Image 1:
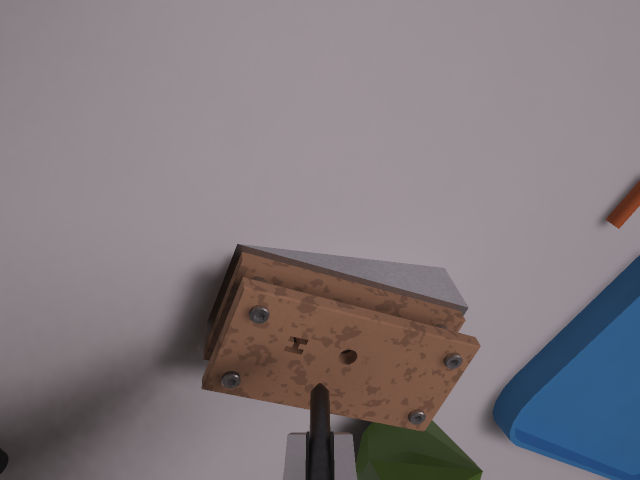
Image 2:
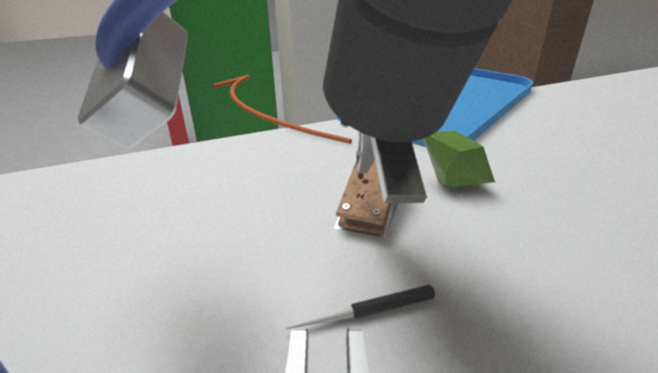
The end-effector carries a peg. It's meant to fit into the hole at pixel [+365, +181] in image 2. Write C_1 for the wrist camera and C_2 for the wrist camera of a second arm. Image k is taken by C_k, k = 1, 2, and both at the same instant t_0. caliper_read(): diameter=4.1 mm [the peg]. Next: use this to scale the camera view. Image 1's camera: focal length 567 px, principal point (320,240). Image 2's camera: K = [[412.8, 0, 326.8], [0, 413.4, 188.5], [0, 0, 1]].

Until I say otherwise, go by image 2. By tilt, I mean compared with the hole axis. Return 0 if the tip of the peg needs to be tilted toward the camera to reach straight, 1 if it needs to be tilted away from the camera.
0

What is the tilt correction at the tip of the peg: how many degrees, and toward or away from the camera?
8° toward the camera

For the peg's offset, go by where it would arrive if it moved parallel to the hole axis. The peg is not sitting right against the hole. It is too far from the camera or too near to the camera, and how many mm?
Too near to the camera, by 9 mm.

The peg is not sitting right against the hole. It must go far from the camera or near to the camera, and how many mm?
Far from the camera, by 9 mm.

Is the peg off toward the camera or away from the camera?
toward the camera

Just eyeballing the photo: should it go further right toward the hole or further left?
It should go further right.

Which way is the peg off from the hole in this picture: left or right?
left
